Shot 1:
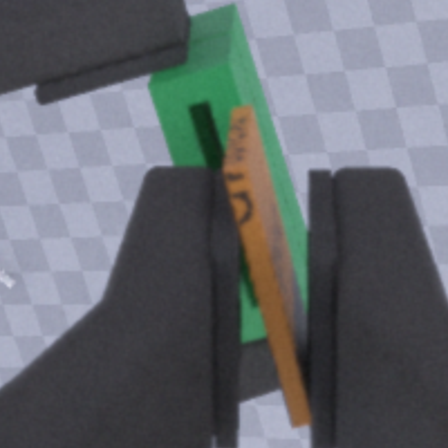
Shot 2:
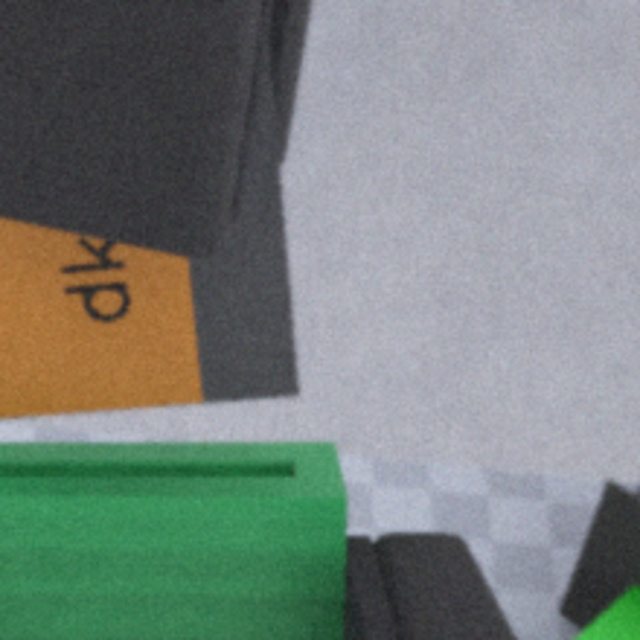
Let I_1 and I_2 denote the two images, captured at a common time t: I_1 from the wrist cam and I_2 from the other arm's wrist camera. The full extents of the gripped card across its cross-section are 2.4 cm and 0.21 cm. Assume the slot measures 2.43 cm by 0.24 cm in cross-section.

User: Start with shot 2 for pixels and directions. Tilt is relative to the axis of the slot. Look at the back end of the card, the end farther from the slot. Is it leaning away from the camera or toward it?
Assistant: Away

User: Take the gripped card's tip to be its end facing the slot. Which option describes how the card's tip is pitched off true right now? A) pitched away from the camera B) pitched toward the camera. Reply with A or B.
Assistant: B
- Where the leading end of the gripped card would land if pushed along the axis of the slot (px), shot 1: [270, 203]

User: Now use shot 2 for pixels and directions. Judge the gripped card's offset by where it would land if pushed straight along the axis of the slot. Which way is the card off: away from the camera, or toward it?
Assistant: away
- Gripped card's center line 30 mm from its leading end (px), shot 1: [269, 292]
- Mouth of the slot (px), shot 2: [122, 468]
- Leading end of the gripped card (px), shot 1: [270, 213]

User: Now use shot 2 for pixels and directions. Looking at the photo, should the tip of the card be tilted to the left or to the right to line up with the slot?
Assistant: To the left.

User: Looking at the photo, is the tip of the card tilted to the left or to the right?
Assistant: To the right.
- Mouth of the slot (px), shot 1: [230, 206]
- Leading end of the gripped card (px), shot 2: [133, 404]
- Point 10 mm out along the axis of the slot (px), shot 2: [121, 339]
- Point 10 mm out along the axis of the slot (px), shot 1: [228, 239]

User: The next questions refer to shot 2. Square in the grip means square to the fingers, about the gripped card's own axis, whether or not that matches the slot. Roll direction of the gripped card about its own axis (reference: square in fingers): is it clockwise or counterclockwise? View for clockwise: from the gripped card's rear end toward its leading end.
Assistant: Counterclockwise
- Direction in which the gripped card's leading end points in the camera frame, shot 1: [0.09, -0.11, 0.99]
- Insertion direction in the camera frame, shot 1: [0.09, -0.21, 0.97]
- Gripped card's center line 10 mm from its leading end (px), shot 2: [119, 276]
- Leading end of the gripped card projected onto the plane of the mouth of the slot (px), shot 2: [133, 443]
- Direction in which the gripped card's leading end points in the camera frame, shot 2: [0.14, 0.94, 0.32]

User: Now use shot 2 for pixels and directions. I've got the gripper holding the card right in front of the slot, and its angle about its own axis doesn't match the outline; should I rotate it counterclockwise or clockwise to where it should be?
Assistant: Rotate it 2° counterclockwise.
